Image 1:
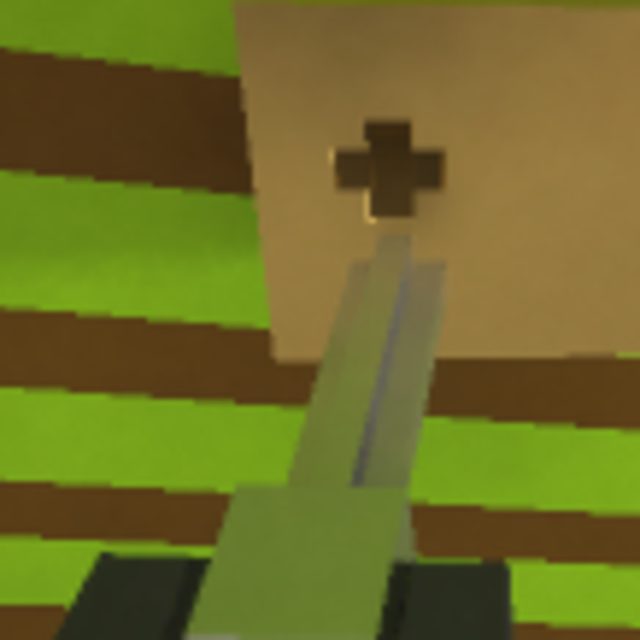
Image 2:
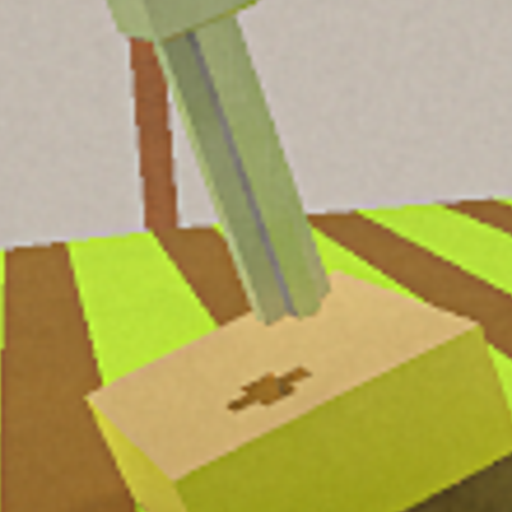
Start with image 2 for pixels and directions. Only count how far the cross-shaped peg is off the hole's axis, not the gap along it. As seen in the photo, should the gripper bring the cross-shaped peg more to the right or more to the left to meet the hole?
It should bring it more to the left.

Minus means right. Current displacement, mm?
-8 mm

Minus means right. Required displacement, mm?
8 mm

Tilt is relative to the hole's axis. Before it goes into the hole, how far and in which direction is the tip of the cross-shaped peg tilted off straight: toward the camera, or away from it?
7° away from the camera

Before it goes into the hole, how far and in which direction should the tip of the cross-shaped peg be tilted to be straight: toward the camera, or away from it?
7° toward the camera

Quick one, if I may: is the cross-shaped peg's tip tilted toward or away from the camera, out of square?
Away

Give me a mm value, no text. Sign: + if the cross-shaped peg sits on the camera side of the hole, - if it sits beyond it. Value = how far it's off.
-3

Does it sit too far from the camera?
Yes.

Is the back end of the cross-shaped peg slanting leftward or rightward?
It slants rightward.

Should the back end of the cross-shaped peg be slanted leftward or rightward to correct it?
It should be slanted leftward.

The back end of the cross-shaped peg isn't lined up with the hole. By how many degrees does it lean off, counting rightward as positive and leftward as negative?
+2°
